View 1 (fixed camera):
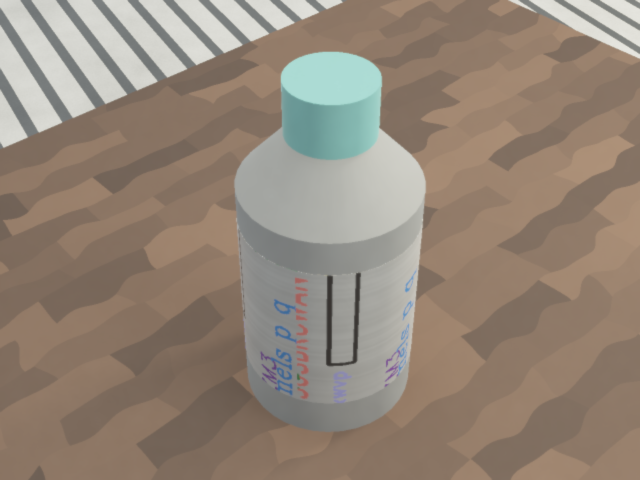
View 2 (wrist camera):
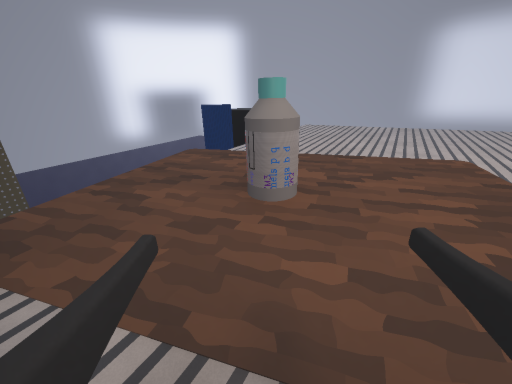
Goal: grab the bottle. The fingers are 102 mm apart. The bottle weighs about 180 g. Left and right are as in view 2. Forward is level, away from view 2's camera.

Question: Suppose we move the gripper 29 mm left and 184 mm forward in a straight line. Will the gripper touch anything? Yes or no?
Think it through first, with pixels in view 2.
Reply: Path of the gripper's tip: [283, 240] to [240, 148]
Height above the table: 51 mm to 51 mm
After 158 mm, a finger hits the bottle at [292, 154].
Answer: Yes
